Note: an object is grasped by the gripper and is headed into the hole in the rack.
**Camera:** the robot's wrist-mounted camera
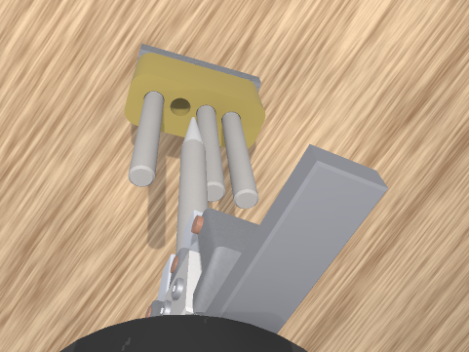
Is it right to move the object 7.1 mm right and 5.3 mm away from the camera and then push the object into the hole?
Not yet. That move goes the wrong way. Shift the object 7.1 mm left and 5.3 mm away from the camera. Then push it straight in.
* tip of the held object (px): [193, 118]
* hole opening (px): [180, 107]
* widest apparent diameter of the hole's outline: 20 px
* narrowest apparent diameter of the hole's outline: 18 px
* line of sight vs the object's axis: 28 degrees
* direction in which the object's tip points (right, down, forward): [-0.04, -0.49, 0.87]
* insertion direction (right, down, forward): [-0.05, -0.51, 0.86]
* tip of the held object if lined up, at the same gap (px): [179, 127]
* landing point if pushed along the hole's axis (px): [192, 99]
